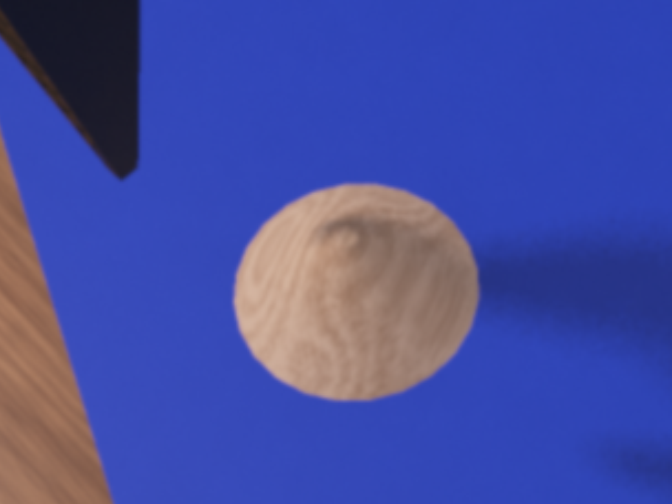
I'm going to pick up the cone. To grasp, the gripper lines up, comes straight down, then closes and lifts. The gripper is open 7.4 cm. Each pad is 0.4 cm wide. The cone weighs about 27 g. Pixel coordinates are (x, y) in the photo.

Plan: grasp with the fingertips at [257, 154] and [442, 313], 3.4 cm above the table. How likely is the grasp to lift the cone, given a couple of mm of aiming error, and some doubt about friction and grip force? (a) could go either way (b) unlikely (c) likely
b
